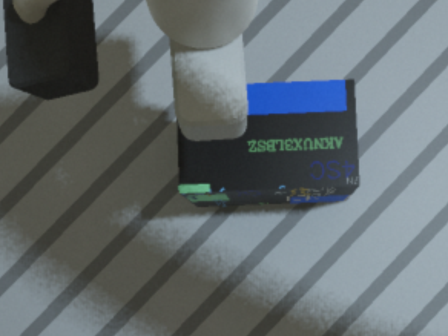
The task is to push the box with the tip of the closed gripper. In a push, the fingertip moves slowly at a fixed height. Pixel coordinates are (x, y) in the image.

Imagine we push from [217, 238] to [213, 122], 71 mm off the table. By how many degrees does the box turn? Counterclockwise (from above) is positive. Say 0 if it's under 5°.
-38
